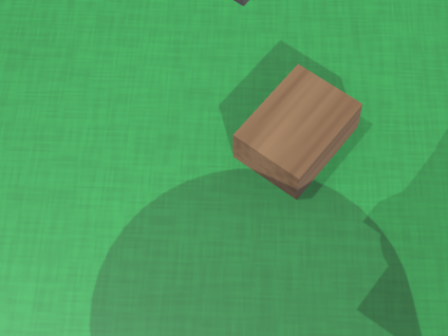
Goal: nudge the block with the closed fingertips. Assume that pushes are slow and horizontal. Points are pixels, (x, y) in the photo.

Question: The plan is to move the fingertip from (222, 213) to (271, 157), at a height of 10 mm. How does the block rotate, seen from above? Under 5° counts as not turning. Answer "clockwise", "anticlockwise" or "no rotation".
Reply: no rotation
